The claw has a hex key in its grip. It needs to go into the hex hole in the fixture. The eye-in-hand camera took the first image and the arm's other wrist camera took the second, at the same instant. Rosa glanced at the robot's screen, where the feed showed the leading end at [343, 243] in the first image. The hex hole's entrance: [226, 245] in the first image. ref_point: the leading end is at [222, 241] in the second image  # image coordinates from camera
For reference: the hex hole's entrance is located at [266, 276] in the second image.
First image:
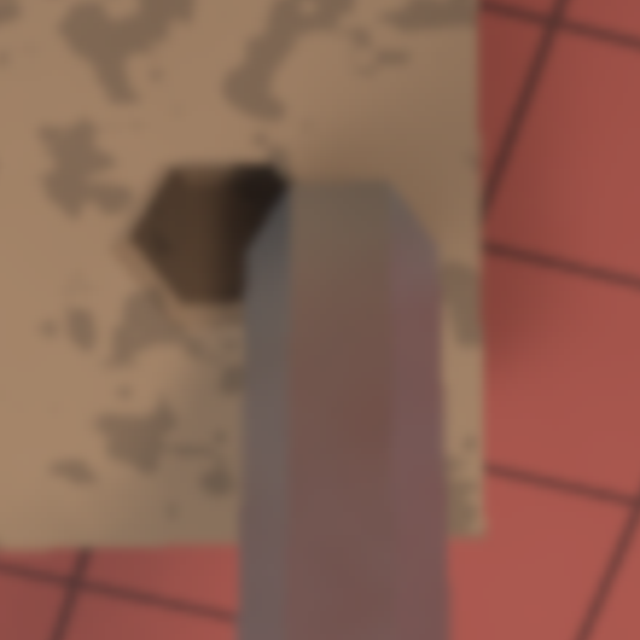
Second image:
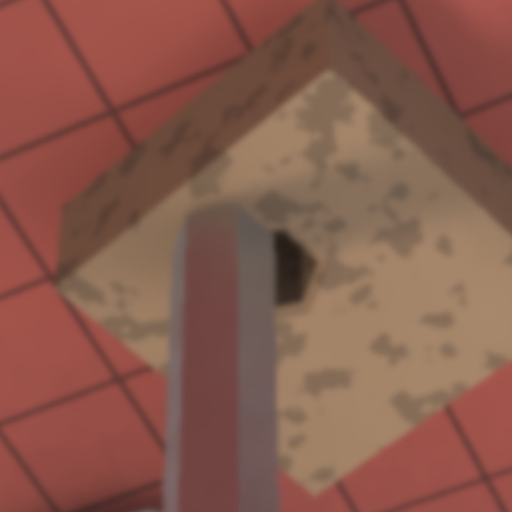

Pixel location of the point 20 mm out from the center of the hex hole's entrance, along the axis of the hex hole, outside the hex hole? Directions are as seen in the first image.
[216, 548]

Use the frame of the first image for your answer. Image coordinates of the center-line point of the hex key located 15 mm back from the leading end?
[343, 466]

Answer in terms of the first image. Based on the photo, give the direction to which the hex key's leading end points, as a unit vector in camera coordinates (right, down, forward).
[-0.02, -0.66, 0.75]

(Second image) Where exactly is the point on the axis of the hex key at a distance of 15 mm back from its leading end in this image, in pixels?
[221, 362]

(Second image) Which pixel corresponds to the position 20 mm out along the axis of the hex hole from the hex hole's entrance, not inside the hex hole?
[269, 442]

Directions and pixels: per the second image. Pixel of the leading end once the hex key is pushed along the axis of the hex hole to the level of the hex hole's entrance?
[222, 240]

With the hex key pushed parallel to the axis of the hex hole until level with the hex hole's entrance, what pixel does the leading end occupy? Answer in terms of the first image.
[343, 241]

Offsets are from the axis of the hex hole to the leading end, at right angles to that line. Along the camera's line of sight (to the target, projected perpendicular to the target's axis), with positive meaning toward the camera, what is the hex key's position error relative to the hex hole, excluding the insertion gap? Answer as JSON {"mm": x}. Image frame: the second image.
{"mm": 3.6}

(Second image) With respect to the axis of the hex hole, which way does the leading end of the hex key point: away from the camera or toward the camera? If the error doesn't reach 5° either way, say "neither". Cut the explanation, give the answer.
neither

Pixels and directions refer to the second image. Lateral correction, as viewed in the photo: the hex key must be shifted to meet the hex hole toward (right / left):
Right

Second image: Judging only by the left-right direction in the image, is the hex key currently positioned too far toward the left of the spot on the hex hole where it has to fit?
Yes
